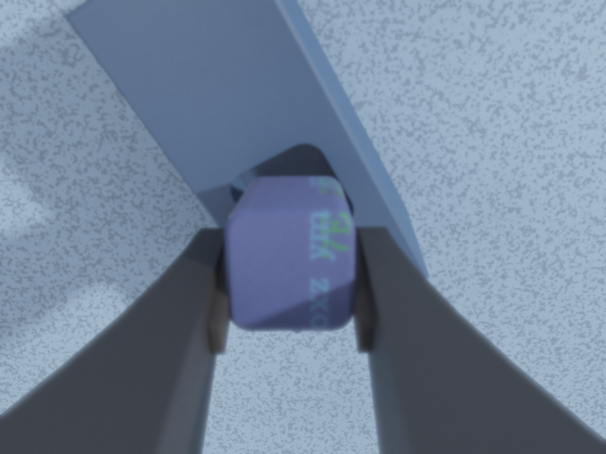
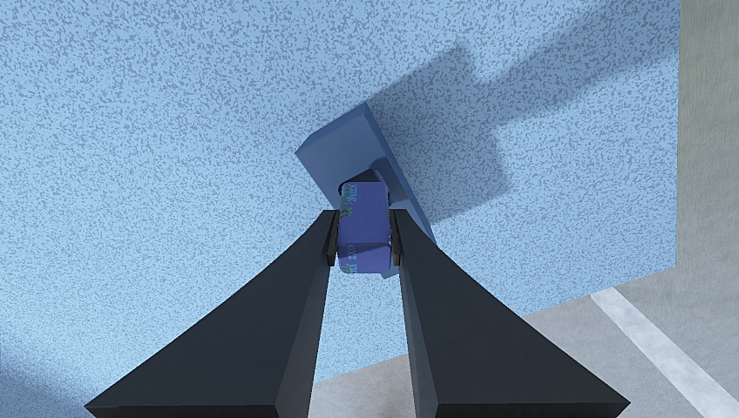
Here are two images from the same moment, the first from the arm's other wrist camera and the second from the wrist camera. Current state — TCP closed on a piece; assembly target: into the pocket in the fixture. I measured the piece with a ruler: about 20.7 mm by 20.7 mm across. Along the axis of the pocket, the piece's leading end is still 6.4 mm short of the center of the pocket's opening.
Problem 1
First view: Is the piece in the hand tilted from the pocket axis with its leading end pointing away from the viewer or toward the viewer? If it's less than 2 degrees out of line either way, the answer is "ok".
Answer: away

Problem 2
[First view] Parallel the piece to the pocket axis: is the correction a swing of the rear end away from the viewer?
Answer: yes

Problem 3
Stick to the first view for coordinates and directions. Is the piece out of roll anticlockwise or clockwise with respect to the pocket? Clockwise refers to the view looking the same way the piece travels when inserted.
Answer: clockwise

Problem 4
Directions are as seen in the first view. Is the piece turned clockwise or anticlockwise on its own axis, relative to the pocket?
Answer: clockwise

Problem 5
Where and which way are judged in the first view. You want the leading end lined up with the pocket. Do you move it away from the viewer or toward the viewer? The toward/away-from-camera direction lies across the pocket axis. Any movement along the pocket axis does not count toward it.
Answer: toward

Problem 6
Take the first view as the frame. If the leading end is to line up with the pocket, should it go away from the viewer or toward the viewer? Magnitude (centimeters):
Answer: toward, 0.19 cm
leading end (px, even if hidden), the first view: (295, 222)
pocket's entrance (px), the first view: (292, 201)
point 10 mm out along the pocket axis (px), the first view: (292, 222)
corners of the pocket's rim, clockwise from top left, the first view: (221, 183), (313, 135), (361, 218), (274, 259)
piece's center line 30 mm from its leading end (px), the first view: (291, 262)
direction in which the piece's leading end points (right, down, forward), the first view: [0.01, -0.24, 0.97]
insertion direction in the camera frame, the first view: [-0.01, -0.50, 0.87]
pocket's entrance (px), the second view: (366, 195)
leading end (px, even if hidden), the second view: (364, 197)
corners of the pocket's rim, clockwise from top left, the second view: (334, 186), (375, 165), (397, 203), (357, 221)
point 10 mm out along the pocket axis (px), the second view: (365, 204)
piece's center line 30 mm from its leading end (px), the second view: (364, 248)
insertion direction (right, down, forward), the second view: [0.00, -0.49, 0.87]
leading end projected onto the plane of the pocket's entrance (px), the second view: (365, 191)
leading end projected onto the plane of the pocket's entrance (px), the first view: (295, 208)
